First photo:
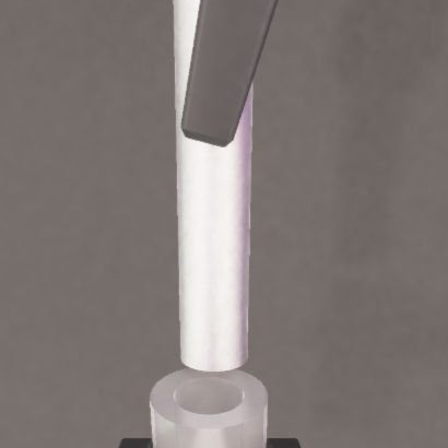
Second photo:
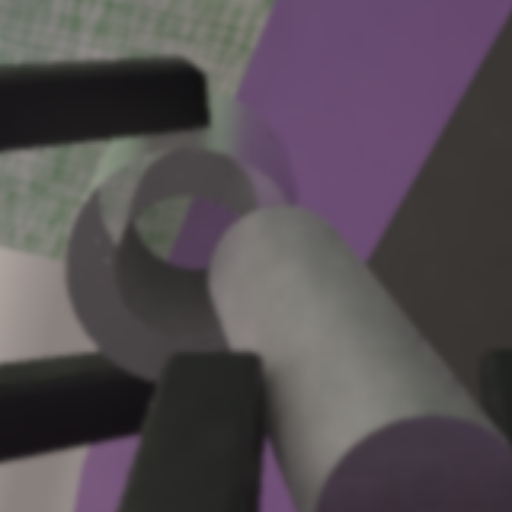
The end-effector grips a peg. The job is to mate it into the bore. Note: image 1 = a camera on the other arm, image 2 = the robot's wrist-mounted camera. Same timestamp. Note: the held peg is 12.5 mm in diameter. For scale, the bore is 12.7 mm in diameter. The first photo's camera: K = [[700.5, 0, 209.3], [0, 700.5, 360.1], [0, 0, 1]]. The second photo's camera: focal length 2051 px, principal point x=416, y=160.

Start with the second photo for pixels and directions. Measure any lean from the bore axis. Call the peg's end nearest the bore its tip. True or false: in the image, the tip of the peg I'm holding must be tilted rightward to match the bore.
True
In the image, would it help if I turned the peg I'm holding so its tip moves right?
Yes
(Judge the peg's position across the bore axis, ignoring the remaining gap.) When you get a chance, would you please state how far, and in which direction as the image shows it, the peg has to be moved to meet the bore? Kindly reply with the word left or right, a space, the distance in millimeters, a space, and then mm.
left 8 mm
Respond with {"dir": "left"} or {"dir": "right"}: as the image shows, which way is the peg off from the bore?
{"dir": "right"}
